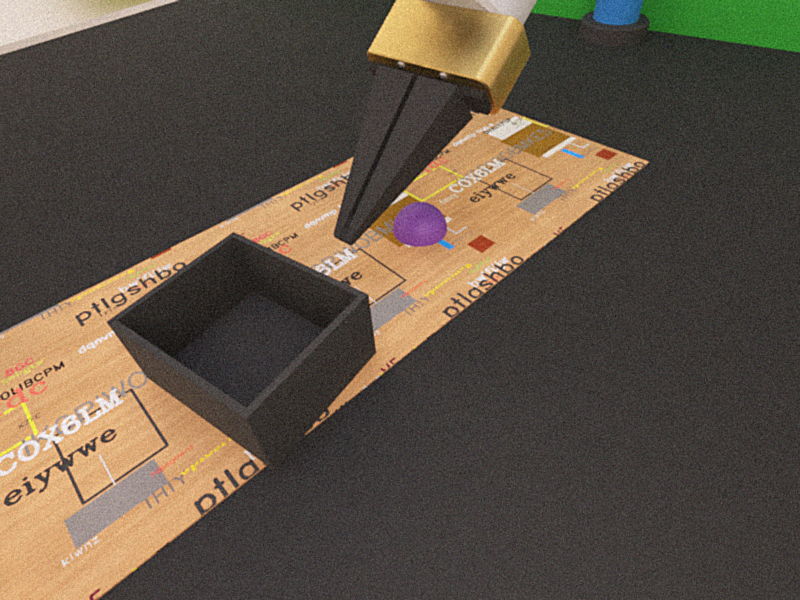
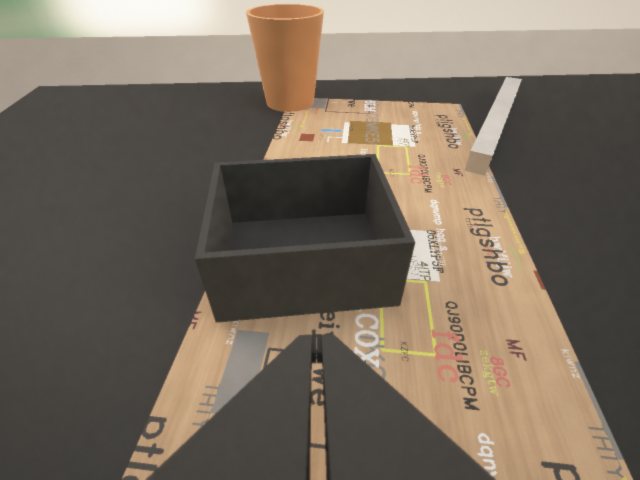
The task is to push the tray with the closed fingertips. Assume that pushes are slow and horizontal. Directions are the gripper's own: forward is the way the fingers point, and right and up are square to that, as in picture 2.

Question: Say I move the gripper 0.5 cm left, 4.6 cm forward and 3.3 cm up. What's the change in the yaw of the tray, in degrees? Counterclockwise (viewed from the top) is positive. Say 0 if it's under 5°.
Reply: 0
